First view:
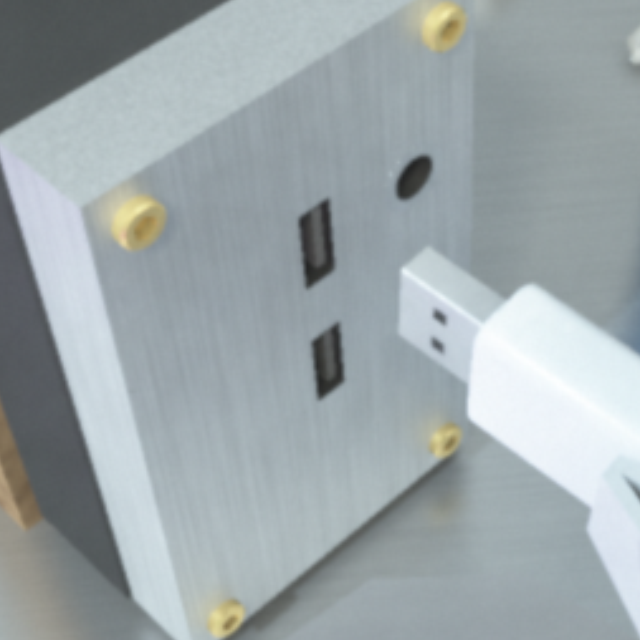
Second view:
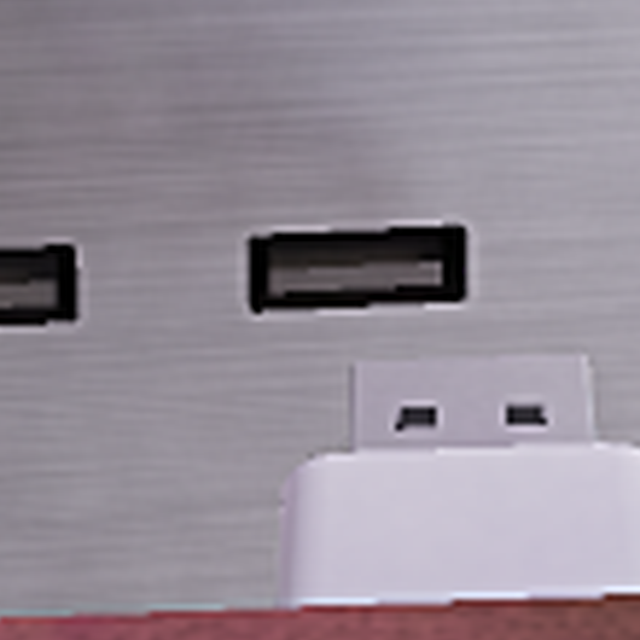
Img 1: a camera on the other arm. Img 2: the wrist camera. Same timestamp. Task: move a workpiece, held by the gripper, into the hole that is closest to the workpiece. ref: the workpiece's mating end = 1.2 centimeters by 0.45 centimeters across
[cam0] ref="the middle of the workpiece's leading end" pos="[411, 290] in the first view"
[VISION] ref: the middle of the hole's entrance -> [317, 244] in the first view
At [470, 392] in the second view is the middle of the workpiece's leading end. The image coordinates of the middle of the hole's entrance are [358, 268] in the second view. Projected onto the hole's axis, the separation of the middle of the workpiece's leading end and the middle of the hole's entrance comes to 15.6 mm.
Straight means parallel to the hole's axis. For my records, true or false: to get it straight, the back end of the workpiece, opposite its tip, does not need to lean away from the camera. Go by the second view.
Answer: True

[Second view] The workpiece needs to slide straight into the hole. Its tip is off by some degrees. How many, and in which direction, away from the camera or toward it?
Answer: 4.2 degrees, toward the camera.

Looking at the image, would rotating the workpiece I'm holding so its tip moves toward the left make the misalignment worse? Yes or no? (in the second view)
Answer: No

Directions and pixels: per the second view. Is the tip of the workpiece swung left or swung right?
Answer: It's swung right.

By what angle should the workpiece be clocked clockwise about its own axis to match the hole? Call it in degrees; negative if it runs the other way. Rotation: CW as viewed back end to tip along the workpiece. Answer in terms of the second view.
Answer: +1.6

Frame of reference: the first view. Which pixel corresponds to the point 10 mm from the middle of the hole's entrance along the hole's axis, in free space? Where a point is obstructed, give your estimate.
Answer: [377, 290]

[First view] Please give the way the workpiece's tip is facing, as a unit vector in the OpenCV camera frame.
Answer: [-0.77, -0.55, 0.31]

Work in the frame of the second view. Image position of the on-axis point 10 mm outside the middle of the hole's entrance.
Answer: [371, 348]

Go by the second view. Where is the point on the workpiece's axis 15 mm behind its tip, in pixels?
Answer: [476, 567]

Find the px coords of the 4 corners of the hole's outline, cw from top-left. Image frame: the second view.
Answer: [246, 235], [467, 224], [468, 301], [248, 313]

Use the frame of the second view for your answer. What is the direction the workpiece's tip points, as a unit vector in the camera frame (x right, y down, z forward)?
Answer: [-0.03, -0.44, 0.90]

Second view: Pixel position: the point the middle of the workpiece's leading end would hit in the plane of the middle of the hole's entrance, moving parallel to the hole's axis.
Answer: [440, 264]

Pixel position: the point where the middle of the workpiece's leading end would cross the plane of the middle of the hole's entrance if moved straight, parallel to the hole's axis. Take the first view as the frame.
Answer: [314, 216]

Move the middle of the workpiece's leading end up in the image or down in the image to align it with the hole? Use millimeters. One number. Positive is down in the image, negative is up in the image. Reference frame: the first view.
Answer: +2.3

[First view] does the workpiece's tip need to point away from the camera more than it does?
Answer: yes

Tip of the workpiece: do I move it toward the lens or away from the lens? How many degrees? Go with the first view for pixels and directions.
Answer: Away from the lens, 7.0°
